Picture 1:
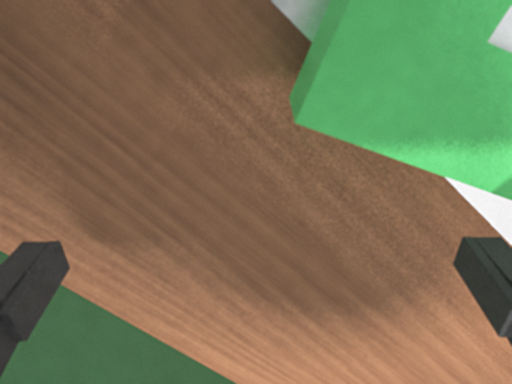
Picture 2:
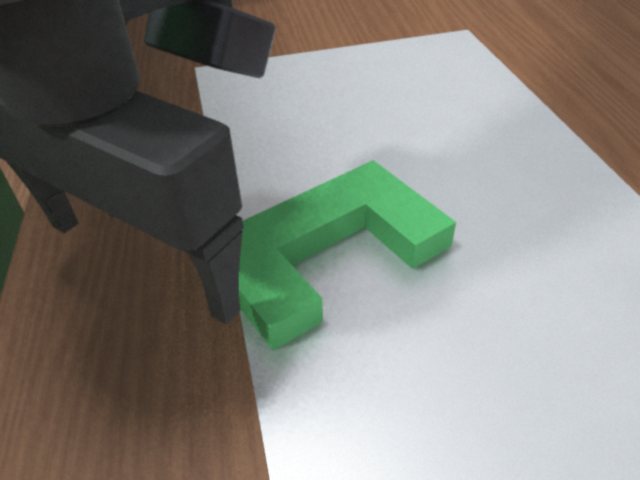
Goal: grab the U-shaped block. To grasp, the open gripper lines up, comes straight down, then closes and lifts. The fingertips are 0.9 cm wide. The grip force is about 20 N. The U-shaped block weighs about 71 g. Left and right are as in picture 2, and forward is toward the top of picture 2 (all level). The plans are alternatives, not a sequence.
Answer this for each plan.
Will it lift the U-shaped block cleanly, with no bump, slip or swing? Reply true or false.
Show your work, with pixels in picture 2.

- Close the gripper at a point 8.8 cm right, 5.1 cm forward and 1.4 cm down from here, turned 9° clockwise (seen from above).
Open fingertips: [273, 175] and [405, 251]
Their height above the table: 0.7 cm
Way in: a finger hits the U-shaped block at [407, 238].
Answer: false

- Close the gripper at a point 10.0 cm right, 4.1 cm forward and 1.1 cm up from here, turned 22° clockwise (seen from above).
Open fingertips: [307, 139] and [423, 237]
Their height above the table: 3.3 cm
Way in: clear.
Between the pads: nothing. They close 1.6 cm short of it.
Answer: false

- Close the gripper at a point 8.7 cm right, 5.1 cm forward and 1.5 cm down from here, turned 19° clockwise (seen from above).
Open fingertips: [282, 171] and [392, 261]
Their height above the table: 0.6 cm
Way in: clear.
The fingers overlap it by 1.0 cm from their tips.
Width at the pads: 2.6 cm
Once gripped, the pads press on it head-on.
Weight: about 71 g
Center of mass: [322, 237], 2.0 cm horizontally from the middle of where it's gripped
The pads can hold that.
Answer: true

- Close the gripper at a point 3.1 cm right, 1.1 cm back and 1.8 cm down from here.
Open fingertips: [140, 270] and [295, 356]
Their height above the table: 0.3 cm
Way in: clear.
The fingers overlap it by 1.3 cm from their tips.
They only catch its edge, so the first finger pushes it aside.
Answer: false

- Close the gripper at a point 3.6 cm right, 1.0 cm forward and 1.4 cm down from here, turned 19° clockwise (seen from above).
Open fingertips: [181, 219] and [282, 330]
Their height above the table: 0.7 cm
Way in: a finger hits the U-shaped block at [288, 313].
Answer: false

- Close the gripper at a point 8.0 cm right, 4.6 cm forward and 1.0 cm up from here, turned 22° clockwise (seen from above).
Open fingertips: [271, 137] and [377, 232]
Their height above the table: 3.2 cm
Way in: clear.
Between the pads: nothing. They close 1.5 cm short of it.
Answer: false

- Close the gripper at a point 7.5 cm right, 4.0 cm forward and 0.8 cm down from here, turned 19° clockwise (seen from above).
Open fingertips: [259, 173] and [370, 268]
Their height above the table: 1.3 cm
Way in: clear.
The fingers overlap it by 0.3 cm from their tips.
Width at the pads: 2.6 cm
Once gripped, the pads press on it head-on.
Weight: about 71 g
Center of mass: [322, 237], 1.3 cm horizontally from the middle of where it's gripped
The pads can hold that.
Answer: true

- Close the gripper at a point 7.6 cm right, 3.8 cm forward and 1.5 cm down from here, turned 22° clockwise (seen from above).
Open fingertips: [266, 183] and [367, 284]
Their height above the table: 0.6 cm
Way in: clear.
The fingers overlap it by 1.0 cm from their tips.
Width at the pads: 2.6 cm
Once gripped, the pads press on it head-on.
Weight: about 71 g
Center of mass: [322, 237], 1.4 cm horizontally from the middle of where it's gripped
The pads can hold that.
Answer: true
